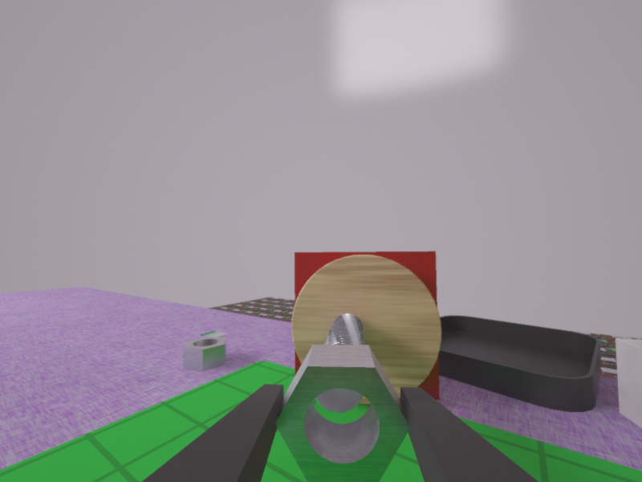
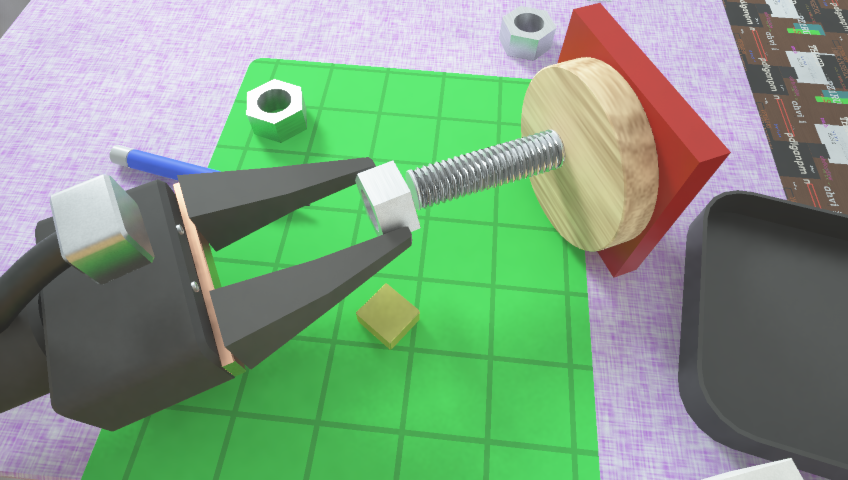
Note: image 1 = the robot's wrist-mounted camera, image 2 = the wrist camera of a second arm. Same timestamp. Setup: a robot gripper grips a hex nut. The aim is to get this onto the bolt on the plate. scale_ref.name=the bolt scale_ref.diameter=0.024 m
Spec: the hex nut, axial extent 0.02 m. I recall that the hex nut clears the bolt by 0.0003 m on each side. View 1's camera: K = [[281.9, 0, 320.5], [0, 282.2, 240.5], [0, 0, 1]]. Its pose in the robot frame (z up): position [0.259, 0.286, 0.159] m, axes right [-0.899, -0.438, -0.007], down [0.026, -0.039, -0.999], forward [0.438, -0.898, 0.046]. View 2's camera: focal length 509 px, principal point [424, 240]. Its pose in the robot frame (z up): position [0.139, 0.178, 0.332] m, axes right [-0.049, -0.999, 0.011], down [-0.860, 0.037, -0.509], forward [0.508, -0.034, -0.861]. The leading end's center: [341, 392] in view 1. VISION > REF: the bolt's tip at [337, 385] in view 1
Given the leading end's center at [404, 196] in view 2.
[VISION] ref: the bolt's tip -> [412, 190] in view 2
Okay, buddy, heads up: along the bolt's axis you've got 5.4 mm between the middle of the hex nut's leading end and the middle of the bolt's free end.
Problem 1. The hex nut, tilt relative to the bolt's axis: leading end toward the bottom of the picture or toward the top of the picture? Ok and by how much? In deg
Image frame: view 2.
5 degrees up

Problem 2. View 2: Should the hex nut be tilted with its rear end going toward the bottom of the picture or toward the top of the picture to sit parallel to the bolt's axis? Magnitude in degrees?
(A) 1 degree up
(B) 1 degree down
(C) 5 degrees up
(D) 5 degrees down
C

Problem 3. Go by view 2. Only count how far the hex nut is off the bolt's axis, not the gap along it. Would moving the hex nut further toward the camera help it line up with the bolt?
No

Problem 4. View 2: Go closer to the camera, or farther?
Farther.

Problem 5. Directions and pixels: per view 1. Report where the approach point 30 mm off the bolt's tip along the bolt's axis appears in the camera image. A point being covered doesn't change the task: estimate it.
[329, 429]

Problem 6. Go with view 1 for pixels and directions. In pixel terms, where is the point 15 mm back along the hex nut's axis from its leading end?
[341, 415]

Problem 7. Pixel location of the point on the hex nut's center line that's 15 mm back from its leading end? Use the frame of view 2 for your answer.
[378, 206]

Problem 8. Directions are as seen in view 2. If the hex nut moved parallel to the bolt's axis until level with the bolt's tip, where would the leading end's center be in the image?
[413, 194]

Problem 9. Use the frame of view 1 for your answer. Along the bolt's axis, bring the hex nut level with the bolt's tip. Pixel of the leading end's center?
[342, 386]

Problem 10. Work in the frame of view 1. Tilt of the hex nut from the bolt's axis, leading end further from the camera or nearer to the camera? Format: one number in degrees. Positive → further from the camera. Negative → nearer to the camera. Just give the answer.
-1

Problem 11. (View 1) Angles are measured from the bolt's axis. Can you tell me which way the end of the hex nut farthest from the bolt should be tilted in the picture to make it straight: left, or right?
Left

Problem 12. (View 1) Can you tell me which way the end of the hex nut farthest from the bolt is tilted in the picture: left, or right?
Right
